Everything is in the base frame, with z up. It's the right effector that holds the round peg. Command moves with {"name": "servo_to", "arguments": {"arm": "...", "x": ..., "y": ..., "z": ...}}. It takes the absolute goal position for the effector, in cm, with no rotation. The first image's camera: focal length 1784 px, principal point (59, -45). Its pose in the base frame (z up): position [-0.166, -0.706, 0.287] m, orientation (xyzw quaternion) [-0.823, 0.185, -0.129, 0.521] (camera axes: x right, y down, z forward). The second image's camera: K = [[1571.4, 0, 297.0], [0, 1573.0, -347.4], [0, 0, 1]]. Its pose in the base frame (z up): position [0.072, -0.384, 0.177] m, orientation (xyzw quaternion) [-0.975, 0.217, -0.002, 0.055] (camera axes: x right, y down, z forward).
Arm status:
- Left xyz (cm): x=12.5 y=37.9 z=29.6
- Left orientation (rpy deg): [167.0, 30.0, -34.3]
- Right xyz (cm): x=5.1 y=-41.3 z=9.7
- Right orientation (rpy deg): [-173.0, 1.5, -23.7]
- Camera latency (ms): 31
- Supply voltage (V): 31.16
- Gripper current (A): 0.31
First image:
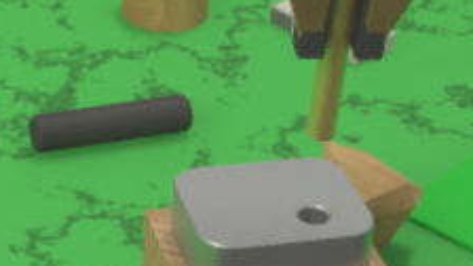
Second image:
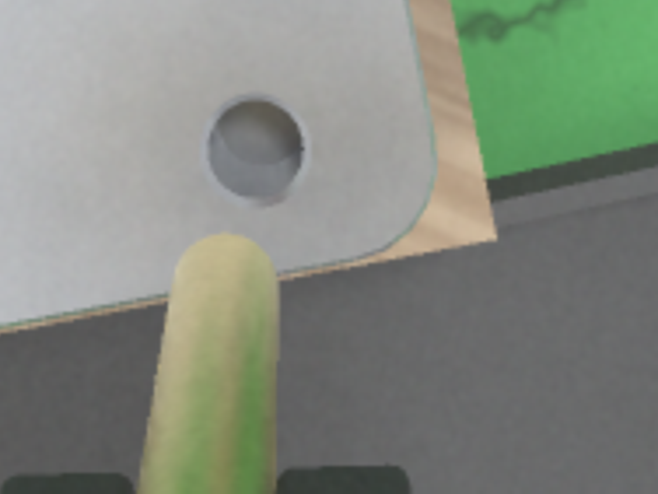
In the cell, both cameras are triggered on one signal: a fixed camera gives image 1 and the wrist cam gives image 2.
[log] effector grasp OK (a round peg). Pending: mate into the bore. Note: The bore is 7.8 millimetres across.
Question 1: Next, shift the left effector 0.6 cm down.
{"name": "servo_to", "arguments": {"arm": "left", "x": 12.5, "y": 37.9, "z": 29.0}}
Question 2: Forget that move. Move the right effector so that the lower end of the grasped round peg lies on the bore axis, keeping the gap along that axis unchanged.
{"name": "servo_to", "arguments": {"arm": "right", "x": 5.3, "y": -41.0, "z": 9.7}}
